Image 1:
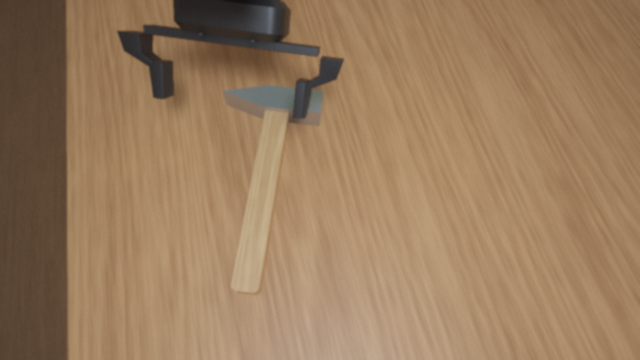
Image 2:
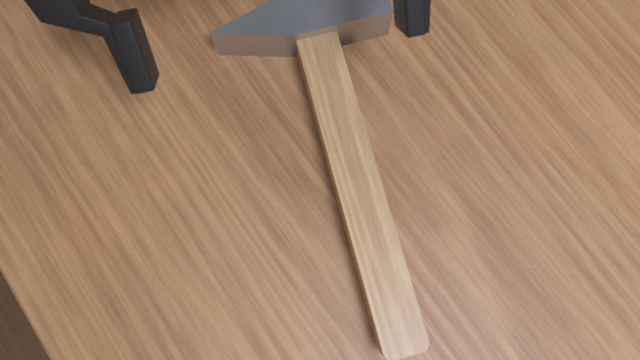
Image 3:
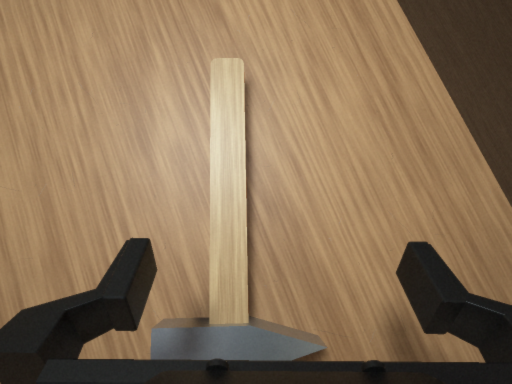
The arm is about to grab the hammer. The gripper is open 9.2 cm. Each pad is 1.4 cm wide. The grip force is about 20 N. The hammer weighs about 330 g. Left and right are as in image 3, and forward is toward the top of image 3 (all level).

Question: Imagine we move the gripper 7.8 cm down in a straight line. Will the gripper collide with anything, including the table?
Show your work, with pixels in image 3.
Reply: Path of the gripper's tip: (278, 256) to (267, 253)
Height above the table: 7.5 cm to -0.3 cm
After 7.0 cm, a finger hits the table at (190, 263).
Answer: Yes
